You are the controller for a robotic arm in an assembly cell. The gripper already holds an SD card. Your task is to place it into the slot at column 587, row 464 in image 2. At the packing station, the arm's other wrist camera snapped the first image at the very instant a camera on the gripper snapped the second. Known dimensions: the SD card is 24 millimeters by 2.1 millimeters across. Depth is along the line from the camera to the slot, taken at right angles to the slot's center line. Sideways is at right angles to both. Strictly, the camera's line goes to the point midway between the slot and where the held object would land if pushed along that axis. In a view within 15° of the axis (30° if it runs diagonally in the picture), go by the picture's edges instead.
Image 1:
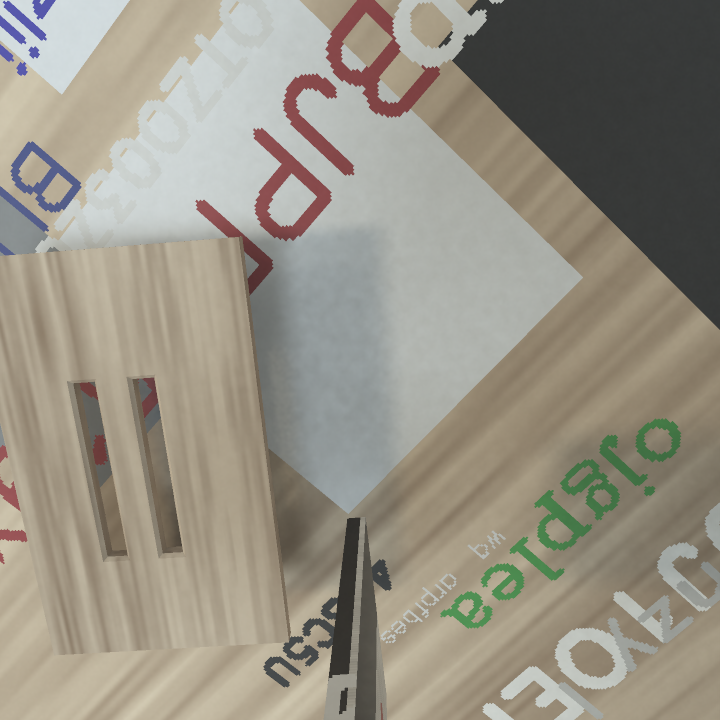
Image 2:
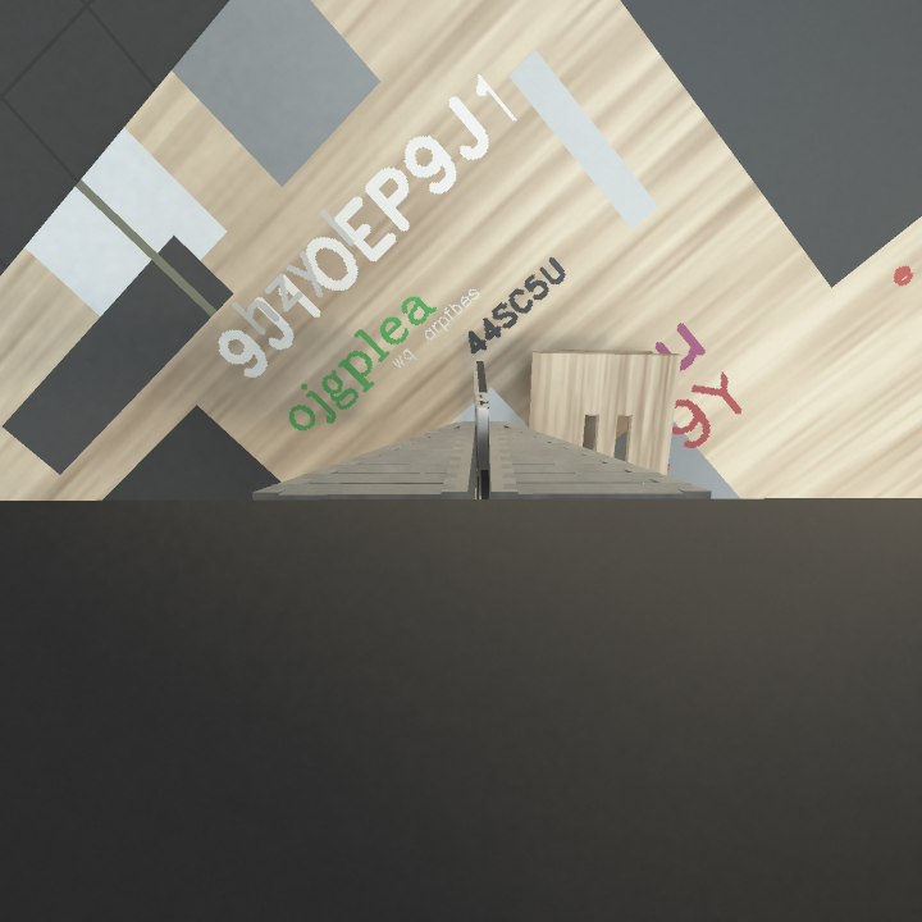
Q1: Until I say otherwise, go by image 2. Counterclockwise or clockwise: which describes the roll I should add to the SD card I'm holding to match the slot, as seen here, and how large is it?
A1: Clockwise, 1.8°.

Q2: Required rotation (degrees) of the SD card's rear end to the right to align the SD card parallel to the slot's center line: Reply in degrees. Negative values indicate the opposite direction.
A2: -0.8

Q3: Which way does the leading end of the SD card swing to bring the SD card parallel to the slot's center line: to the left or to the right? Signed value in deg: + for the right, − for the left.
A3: 0.8

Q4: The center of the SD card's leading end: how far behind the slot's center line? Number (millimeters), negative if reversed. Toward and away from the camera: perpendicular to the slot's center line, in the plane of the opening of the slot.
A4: -22

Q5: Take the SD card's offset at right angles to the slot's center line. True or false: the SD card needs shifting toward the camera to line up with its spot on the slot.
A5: False

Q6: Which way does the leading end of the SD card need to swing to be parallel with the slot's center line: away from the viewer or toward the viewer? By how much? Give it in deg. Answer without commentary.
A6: 1.0° away
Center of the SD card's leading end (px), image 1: (367,609)
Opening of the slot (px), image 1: (157,470)
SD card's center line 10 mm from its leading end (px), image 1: (365,675)
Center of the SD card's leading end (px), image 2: (479,414)
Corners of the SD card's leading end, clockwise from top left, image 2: (473,361), (483,361), (484,464), (474,464)
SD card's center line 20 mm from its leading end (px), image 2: (481,447)
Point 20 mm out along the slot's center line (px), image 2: (601,500)
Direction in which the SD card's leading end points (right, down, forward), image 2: [0.00, -0.36, 0.93]
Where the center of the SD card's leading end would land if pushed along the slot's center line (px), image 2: (478,401)
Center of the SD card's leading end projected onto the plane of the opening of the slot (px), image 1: (368,562)
